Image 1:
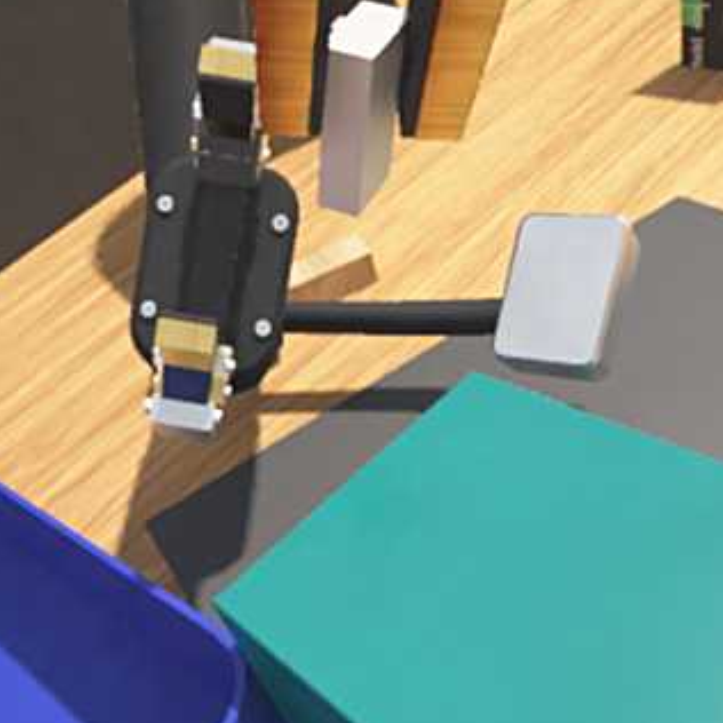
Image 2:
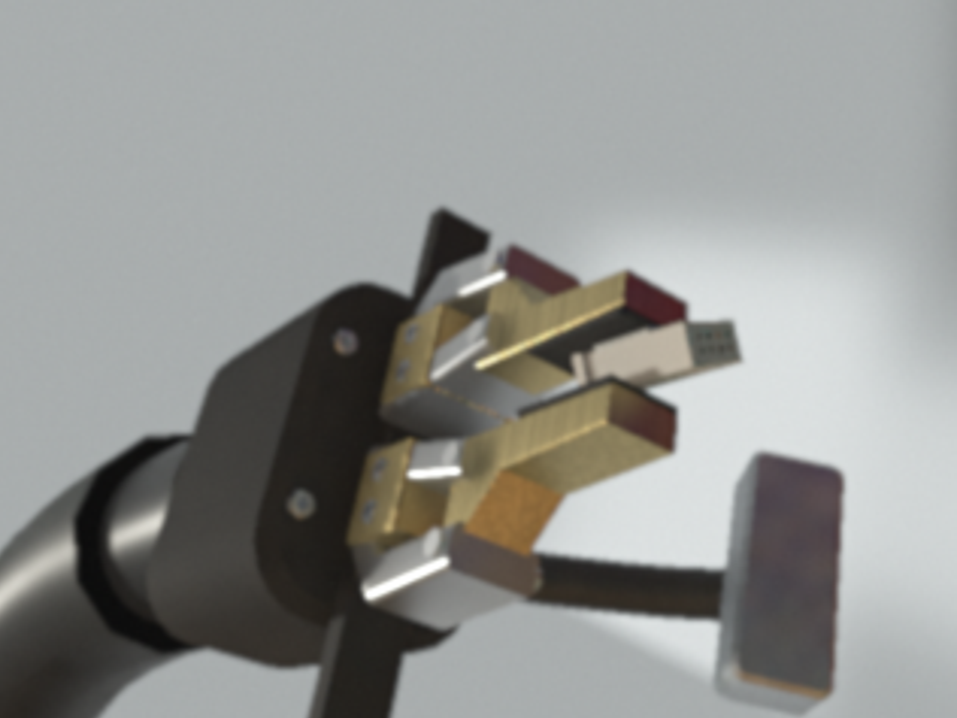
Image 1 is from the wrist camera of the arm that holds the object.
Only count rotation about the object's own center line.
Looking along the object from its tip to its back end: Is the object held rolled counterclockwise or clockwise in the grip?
Counterclockwise

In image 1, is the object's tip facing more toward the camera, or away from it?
Away
